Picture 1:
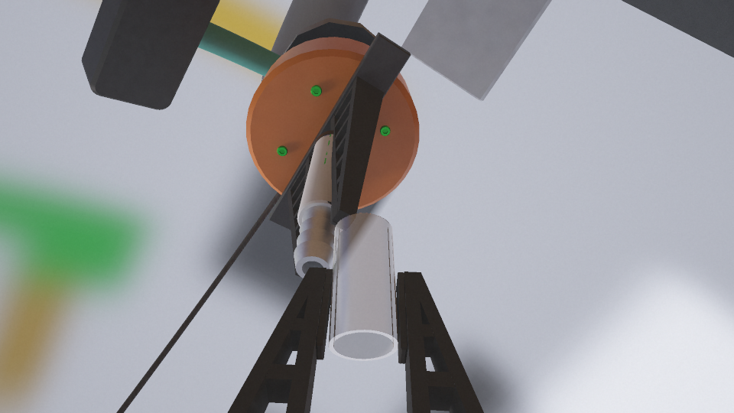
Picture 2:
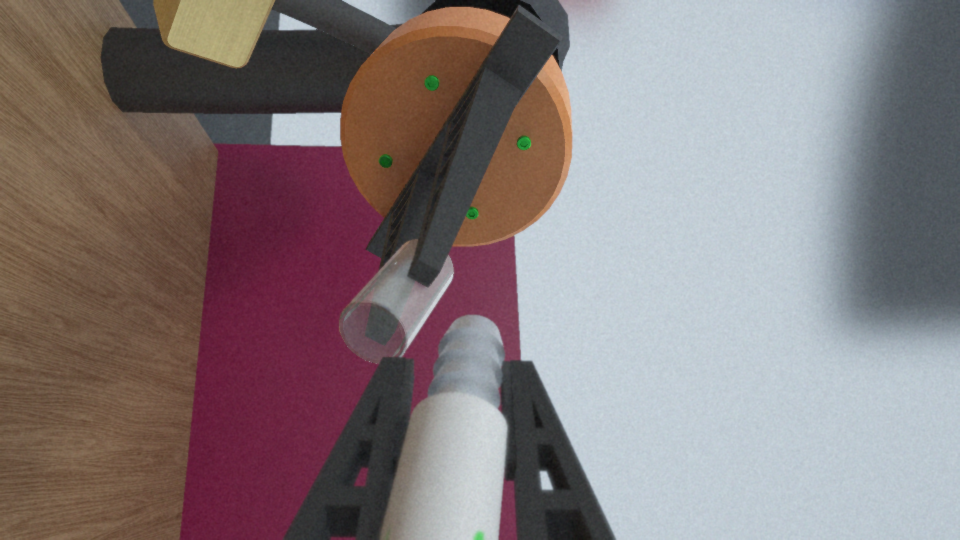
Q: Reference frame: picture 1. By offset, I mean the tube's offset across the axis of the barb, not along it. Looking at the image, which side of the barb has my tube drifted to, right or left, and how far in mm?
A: Right, 13 mm
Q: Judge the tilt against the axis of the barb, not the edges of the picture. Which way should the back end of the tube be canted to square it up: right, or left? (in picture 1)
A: It should be canted left.
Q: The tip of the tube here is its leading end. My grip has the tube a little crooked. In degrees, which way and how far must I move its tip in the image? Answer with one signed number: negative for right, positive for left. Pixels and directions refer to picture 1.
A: -3°
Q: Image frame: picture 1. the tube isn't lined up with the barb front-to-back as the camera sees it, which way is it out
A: forward, toward the camera
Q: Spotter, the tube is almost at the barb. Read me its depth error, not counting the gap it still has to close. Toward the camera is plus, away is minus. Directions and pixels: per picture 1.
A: +18 mm
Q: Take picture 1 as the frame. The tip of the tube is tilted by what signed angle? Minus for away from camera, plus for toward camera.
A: +12°
